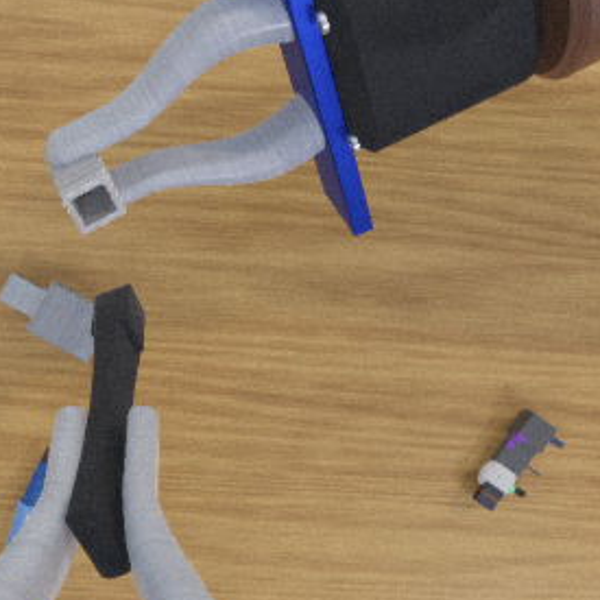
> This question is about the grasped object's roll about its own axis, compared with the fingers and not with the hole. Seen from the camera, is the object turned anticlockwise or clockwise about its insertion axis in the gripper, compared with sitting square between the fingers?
Anticlockwise

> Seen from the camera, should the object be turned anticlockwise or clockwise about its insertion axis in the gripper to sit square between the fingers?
Clockwise

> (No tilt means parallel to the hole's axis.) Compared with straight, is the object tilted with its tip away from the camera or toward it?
It's tilted with its tip away from the camera.

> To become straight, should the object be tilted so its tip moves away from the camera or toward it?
It should be tilted so its tip moves toward the camera.

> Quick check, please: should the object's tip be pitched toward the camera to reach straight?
Yes

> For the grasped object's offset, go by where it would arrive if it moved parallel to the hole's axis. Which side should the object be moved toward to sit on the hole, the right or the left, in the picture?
right

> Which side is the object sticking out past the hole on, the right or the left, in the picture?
left

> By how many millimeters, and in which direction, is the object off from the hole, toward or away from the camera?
4.2 mm away from the camera

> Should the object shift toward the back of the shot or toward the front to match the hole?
Toward the front

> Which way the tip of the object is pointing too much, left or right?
It points too much to the right.

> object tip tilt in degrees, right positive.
13
